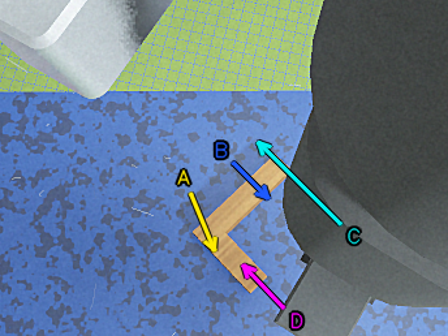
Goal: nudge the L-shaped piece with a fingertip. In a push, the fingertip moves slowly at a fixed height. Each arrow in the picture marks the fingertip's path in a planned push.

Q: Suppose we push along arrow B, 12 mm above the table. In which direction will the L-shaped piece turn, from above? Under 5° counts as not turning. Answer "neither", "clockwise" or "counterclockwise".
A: clockwise
